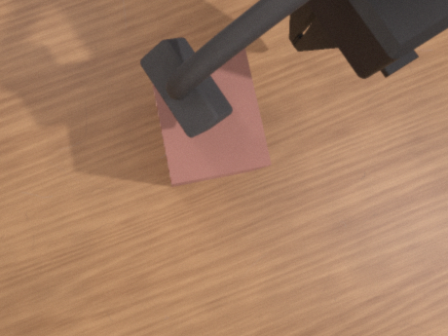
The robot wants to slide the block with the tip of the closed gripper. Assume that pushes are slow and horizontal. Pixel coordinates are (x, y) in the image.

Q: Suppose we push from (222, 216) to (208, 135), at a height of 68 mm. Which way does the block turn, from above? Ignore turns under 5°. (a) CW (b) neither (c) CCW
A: b
